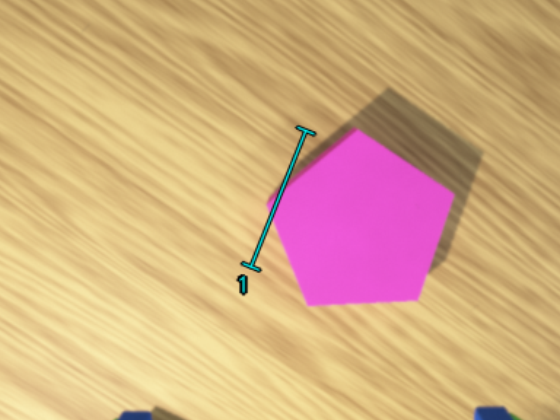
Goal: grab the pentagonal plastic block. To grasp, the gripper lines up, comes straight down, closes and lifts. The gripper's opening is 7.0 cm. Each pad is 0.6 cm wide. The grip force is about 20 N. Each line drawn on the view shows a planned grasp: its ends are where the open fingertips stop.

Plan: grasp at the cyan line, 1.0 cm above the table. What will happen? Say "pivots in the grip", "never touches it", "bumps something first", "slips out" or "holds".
slips out
